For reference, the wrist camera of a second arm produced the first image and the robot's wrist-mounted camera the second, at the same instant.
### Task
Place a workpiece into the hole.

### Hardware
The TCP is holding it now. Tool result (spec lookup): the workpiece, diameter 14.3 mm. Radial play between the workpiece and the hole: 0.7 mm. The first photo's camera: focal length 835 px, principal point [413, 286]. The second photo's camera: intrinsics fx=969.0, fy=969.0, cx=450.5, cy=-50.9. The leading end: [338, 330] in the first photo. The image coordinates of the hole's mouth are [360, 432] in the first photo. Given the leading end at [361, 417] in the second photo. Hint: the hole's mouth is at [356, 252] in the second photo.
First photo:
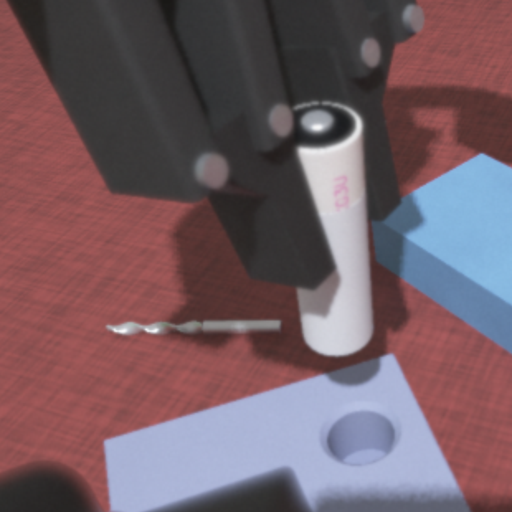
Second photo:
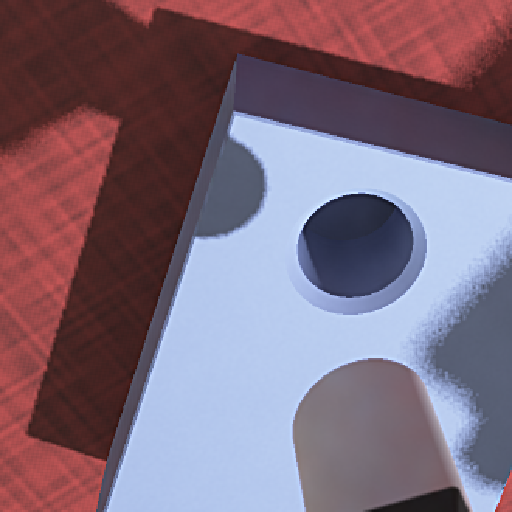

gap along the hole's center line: 30.5 mm
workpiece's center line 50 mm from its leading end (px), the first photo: [317, 125]
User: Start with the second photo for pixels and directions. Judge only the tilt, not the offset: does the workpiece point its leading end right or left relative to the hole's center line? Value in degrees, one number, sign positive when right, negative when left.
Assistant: -5
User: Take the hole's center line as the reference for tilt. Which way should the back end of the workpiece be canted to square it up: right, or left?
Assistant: It should be canted left.
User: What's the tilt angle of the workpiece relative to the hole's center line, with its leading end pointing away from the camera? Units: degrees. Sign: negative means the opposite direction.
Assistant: -1
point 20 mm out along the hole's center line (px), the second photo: [373, 348]
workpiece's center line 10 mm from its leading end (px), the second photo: [382, 491]
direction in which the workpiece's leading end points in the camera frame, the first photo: [0.00, 0.71, 0.71]
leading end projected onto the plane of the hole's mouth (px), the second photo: [339, 254]
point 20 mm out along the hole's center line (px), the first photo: [350, 371]
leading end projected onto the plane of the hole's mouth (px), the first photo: [354, 426]
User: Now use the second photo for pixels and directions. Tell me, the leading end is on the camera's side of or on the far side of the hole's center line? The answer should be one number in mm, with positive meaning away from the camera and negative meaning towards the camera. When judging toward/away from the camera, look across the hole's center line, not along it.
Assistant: -0.2
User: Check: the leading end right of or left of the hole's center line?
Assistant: left
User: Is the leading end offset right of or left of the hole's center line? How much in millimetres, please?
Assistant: left, 2.3 mm
